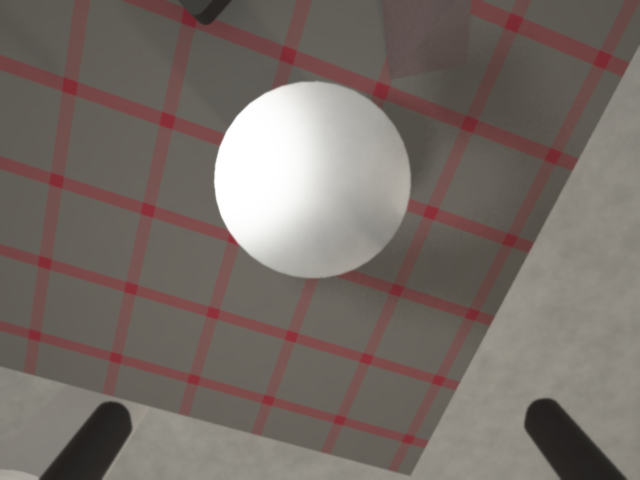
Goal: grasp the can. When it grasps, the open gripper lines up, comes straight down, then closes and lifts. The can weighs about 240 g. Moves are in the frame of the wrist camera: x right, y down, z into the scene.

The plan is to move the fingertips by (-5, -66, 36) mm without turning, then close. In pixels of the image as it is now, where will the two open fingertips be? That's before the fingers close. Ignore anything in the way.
(171, 177) and (449, 177)

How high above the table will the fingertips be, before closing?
104 mm

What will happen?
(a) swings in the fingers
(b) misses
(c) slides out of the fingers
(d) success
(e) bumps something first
d

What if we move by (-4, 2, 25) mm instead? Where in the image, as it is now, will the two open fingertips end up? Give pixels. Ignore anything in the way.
(163, 385) and (467, 383)

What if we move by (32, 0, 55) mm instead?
(284, 348) and (524, 346)

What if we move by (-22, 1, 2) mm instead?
(51, 416) and (432, 414)

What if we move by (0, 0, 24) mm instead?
(173, 378) and (479, 376)
